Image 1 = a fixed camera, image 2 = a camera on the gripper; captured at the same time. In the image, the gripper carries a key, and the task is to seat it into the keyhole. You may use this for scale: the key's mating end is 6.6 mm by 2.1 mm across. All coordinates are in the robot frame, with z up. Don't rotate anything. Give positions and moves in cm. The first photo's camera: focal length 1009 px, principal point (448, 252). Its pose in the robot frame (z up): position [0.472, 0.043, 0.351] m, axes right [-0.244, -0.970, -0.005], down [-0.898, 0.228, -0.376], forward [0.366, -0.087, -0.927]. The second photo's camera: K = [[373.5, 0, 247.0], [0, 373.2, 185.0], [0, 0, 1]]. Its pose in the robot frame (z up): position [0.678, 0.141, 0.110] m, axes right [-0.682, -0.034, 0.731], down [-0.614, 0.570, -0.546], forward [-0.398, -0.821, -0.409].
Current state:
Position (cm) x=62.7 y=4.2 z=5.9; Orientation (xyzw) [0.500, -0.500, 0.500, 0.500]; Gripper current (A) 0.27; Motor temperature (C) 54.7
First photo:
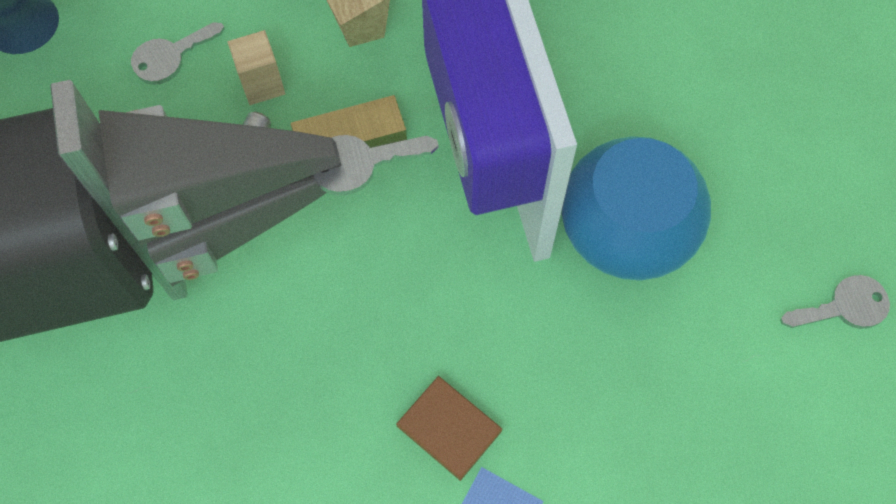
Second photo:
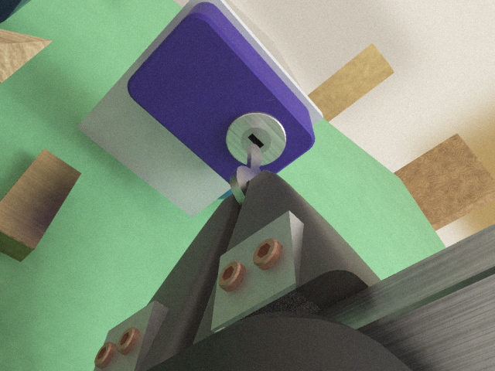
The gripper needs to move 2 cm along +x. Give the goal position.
x=64.7 y=4.2 z=5.9
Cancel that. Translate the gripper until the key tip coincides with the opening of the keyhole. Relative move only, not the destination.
x=0.0 y=-0.5 z=0.0
